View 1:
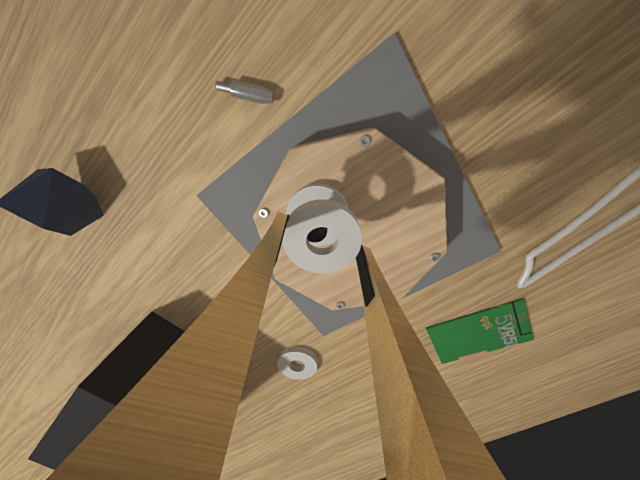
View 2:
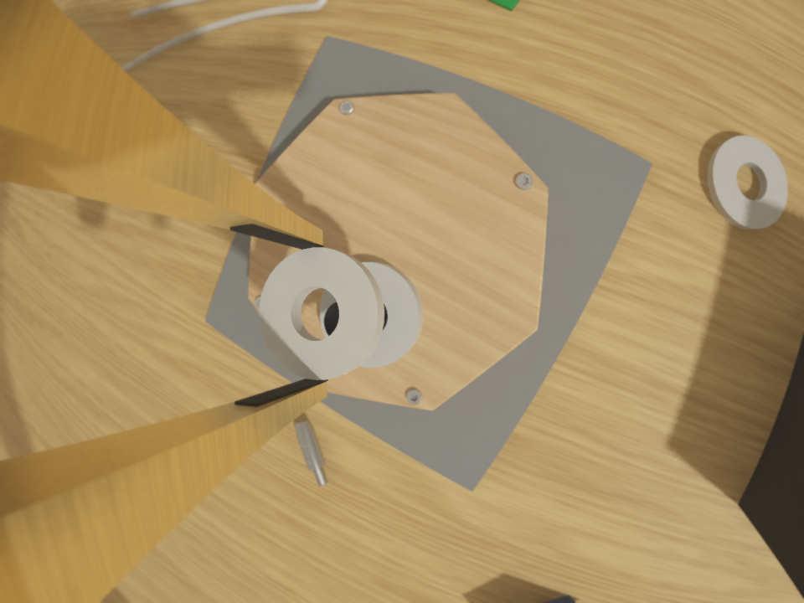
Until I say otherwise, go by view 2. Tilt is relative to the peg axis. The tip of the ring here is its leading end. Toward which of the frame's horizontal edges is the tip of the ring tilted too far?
Toward the bottom edge
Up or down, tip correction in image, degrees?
Up 5°
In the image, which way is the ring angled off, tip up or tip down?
Tip down
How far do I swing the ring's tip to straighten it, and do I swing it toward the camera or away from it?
4°, toward the camera
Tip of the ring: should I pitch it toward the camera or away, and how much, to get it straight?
Toward, 4°
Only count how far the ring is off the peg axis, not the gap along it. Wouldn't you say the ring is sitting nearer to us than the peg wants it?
No
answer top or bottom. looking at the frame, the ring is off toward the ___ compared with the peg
top
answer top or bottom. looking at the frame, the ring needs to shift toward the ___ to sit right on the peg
bottom
